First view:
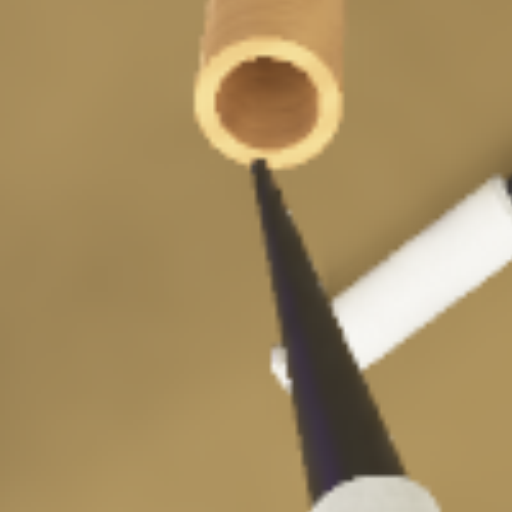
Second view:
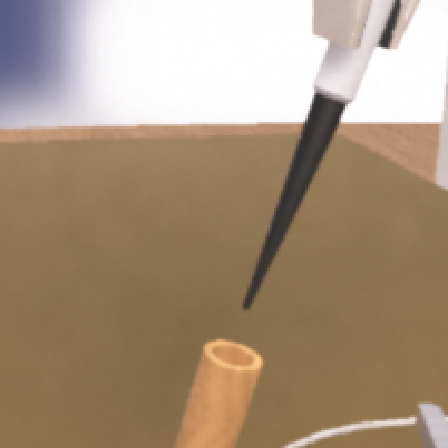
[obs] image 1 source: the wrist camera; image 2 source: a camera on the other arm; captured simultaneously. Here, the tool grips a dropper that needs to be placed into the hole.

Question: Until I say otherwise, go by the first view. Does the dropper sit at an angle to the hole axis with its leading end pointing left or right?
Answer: left
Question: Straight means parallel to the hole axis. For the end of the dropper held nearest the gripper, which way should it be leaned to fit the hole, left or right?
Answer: left
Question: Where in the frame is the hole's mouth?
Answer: (267, 104)
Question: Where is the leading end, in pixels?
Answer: (259, 165)
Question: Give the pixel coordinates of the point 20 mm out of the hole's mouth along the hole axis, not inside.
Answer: (255, 233)
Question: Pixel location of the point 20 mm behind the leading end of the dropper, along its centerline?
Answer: (302, 305)
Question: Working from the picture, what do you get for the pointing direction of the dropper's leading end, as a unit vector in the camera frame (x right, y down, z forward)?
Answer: [-0.21, -0.65, 0.73]
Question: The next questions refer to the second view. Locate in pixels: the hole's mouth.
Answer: (233, 355)
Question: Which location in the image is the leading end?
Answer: (245, 309)
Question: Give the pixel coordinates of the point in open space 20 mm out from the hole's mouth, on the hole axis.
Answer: (259, 266)
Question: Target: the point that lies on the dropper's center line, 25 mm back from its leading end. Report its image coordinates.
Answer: (292, 193)
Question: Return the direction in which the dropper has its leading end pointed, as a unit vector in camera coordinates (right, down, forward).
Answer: [-0.35, 0.91, 0.21]
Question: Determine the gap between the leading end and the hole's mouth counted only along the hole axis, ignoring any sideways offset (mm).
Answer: 11
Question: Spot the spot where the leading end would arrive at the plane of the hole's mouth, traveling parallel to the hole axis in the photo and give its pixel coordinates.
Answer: (231, 354)
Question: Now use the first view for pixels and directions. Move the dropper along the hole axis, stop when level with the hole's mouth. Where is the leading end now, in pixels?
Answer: (265, 100)
